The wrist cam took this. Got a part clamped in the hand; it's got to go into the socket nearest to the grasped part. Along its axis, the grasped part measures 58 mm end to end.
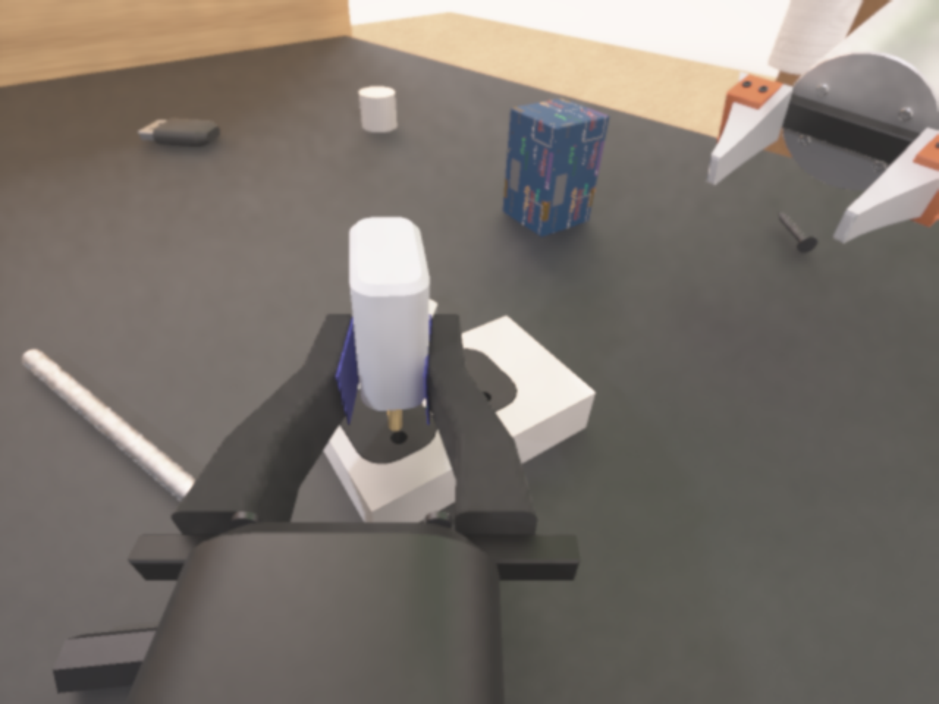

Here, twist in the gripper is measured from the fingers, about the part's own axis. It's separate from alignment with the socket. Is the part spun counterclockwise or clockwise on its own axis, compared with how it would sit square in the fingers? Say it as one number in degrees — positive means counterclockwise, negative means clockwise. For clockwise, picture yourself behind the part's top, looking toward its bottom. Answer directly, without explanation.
10
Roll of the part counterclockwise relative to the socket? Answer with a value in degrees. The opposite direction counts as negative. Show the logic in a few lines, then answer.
Across its bottom, its midline runs from (387, 404) to (399, 403)
Matched to the socket, that would run from (387, 406) to (399, 401)
So it's rolled about 24° clockwise
Final answer: -24
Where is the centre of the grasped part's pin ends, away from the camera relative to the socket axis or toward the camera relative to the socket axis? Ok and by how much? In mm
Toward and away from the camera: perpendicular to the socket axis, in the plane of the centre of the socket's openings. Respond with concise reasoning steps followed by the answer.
Bottom at (393, 403), socket at (385, 418)
Gap along the axis ≈ 7.9 mm
Pushed straight in, it lands at (395, 420)
Its miss has a component of 2.3 px toward the camera
Scale that way ≈ 2.24 px/mm
Offset = 2.3 / 2.24 = 1.0 mm
Final answer: 1.0 mm toward
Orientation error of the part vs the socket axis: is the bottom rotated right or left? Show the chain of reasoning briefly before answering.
Bottom at (393, 403)
50 mm back along its center line: (388, 274)
If it were straight, that would be at (380, 274)
The difference has a component of 7.5 px right
At about 3.85 px/mm, that's 7.5 / 3.85 = 1.9 mm
Its top leans asin(1.9 / 50) = 2° that way, so its bottom points left
Final answer: left
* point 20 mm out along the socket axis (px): (380, 376)
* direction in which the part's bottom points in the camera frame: [-0.07, 0.75, 0.66]
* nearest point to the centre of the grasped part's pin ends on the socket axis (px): (383, 402)
